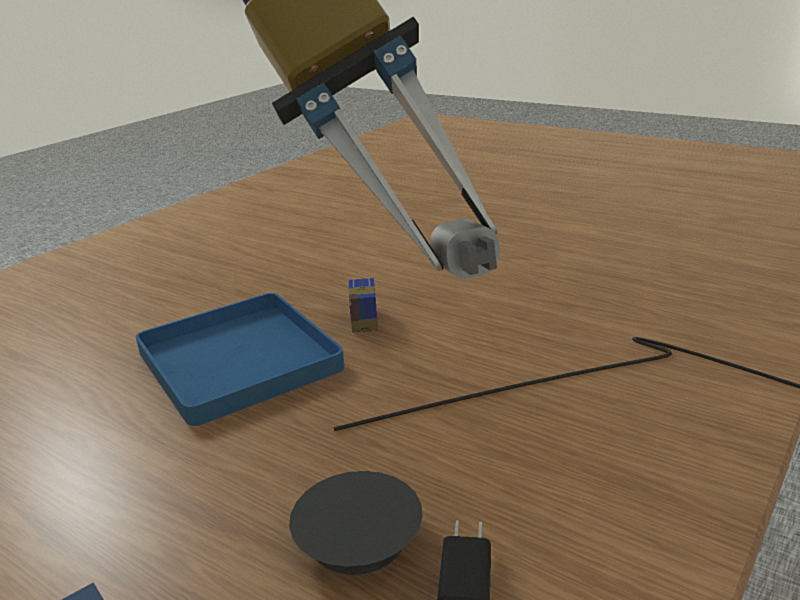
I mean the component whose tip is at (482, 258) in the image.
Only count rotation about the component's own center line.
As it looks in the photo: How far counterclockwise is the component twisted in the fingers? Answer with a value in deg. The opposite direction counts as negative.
-21.1

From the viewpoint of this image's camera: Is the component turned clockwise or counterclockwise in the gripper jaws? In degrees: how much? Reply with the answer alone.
Clockwise, 21.1°

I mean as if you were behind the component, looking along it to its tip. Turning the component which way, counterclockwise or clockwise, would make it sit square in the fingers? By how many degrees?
Clockwise, 21.1°
